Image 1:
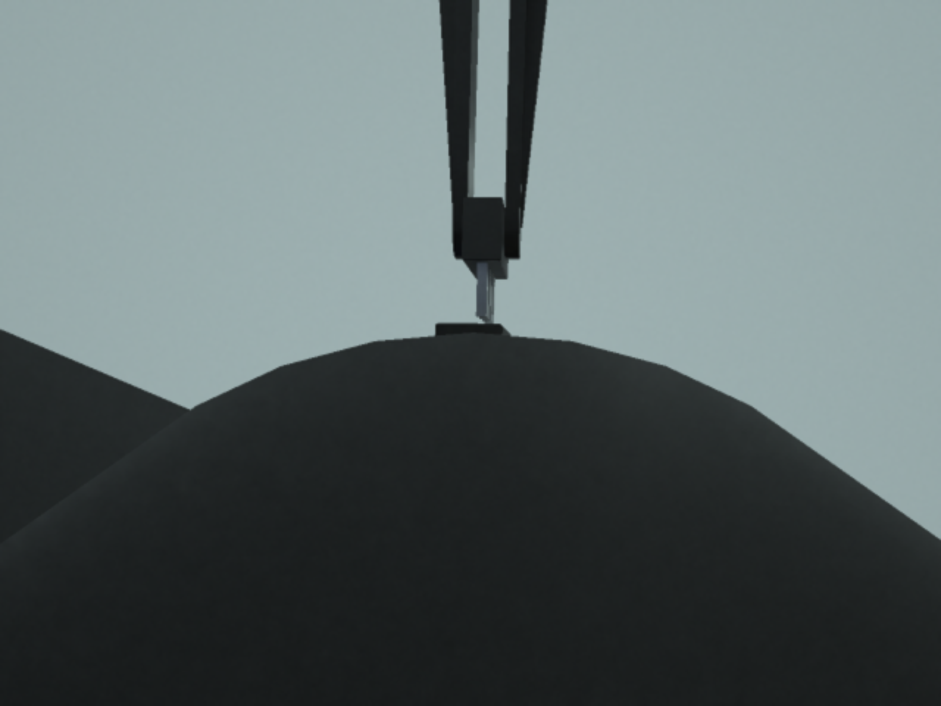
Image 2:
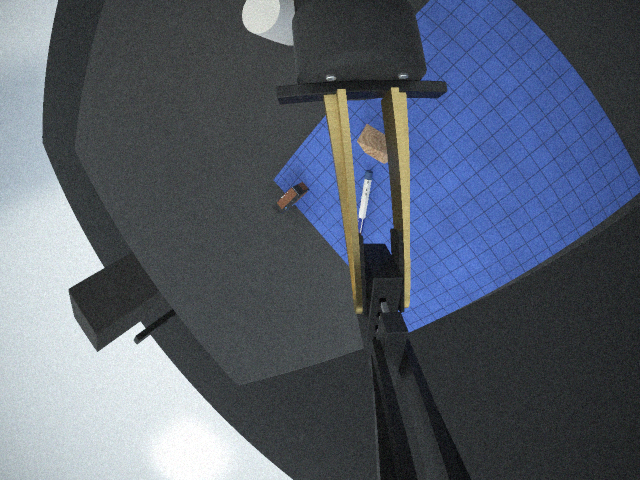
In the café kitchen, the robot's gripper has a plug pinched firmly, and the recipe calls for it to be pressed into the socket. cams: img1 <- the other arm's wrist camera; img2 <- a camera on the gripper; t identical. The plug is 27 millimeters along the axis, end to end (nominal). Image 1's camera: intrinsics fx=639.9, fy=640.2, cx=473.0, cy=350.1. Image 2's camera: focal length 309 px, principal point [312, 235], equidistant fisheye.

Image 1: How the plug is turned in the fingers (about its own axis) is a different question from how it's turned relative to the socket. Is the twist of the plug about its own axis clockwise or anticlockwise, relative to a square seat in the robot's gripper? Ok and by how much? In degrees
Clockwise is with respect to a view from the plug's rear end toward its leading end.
0.0°
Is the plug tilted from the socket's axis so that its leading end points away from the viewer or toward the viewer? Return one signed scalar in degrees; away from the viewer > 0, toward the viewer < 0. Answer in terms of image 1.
-0.4
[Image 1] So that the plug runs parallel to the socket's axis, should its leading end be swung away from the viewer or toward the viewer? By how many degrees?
Away, 0.4°
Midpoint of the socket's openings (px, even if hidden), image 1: [484, 328]
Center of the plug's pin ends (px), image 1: [485, 320]
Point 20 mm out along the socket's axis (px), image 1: [486, 249]
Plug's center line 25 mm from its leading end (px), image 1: [488, 221]
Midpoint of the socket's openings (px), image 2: [379, 321]
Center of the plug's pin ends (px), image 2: [380, 324]
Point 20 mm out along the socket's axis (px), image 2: [387, 348]
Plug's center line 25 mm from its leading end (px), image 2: [390, 359]
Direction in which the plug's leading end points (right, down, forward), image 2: [0.00, -0.36, 0.93]
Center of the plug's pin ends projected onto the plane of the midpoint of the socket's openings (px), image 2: [379, 321]
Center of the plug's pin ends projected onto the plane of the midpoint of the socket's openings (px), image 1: [485, 328]
